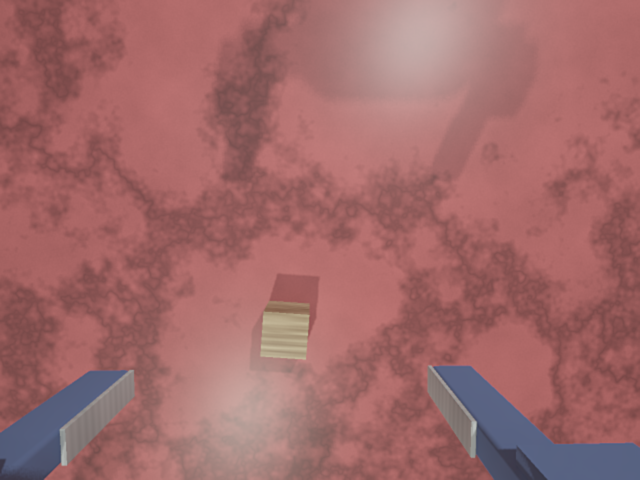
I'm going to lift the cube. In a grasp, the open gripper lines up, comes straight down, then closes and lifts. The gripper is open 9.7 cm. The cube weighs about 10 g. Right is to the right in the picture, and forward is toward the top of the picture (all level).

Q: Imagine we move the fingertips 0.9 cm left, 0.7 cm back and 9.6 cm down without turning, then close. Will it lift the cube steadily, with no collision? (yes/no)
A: yes
